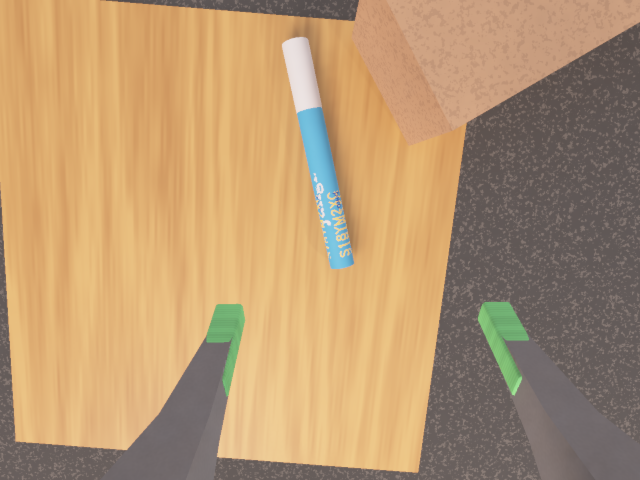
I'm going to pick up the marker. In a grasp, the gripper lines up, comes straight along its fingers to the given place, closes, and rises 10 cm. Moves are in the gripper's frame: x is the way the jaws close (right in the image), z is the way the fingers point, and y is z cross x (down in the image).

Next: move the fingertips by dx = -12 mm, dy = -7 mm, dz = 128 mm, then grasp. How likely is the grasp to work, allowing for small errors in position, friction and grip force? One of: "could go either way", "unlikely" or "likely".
could go either way

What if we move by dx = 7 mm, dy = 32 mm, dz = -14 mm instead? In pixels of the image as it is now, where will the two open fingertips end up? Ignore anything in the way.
[266, 400] and [491, 399]

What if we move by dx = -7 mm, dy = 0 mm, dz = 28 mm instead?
[240, 263] and [440, 261]
